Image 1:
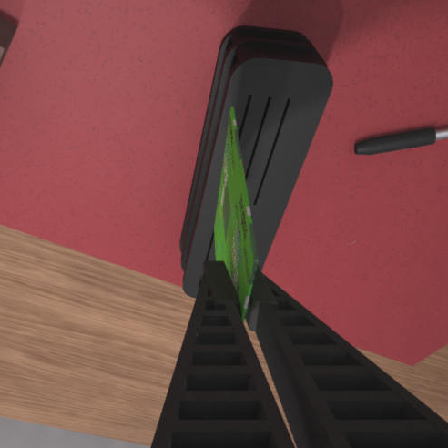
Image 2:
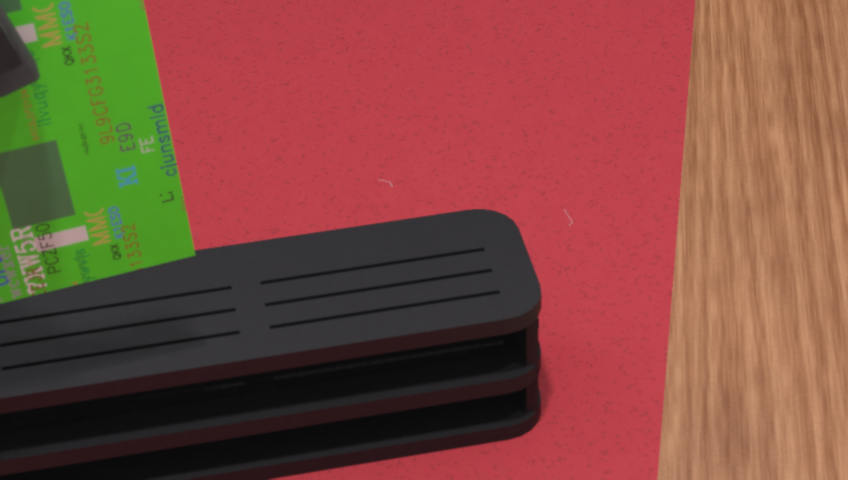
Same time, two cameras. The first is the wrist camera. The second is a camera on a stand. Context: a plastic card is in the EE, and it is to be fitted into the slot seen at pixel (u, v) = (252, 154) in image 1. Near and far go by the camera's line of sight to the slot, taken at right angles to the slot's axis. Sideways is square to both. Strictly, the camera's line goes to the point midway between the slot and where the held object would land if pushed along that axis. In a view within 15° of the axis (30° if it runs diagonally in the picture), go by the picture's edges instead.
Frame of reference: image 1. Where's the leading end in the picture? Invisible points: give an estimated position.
[222, 173]
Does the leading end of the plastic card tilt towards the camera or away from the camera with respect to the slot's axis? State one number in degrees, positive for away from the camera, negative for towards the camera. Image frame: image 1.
4
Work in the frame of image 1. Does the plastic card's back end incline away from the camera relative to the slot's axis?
No
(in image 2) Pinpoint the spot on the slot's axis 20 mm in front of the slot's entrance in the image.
[107, 260]
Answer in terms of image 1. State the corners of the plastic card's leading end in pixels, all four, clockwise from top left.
[230, 109], [232, 109], [216, 225], [214, 225]
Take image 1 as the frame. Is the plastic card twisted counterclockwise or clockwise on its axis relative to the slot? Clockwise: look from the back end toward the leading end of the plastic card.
Counterclockwise
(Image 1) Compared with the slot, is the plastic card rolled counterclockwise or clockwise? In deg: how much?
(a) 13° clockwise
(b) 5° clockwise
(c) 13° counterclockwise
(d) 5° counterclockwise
d
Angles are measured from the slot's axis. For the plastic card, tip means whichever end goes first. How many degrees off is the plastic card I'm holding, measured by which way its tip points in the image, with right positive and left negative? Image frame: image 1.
3°
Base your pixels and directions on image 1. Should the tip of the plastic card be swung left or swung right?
It should be swung left.
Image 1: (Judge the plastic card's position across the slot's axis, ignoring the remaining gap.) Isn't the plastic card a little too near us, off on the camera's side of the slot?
Yes
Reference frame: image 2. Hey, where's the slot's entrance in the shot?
[119, 327]
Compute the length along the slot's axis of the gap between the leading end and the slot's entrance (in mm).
30
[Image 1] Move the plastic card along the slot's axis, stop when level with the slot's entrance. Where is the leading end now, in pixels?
[215, 136]
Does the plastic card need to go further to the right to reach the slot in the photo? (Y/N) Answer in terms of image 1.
Y
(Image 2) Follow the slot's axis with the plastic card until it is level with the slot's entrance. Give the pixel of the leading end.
[92, 386]
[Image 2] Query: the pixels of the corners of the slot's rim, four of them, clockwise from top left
[5, 342], [231, 308], [231, 311], [5, 346]
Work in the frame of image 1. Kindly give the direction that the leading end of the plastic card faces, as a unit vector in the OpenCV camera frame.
[0.09, -0.66, 0.74]
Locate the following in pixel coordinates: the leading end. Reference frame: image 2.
[72, 285]
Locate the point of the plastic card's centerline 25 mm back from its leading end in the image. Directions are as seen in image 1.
[226, 208]
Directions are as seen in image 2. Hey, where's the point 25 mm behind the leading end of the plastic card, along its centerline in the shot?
[48, 198]
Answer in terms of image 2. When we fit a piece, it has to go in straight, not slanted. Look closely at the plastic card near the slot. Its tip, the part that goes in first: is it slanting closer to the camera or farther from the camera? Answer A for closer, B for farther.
B
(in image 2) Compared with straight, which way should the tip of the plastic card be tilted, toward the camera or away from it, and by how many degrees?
Toward the camera, 4°
